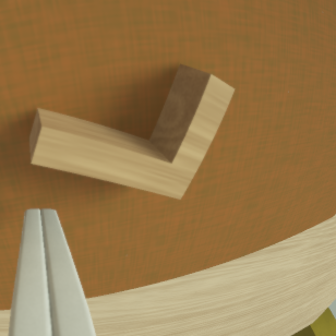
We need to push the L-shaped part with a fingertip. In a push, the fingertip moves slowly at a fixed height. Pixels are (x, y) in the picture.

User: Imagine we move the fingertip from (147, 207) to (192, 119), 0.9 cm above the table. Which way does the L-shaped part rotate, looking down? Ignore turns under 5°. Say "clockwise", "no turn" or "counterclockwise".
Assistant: counterclockwise

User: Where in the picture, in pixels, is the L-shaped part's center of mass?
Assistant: (143, 139)
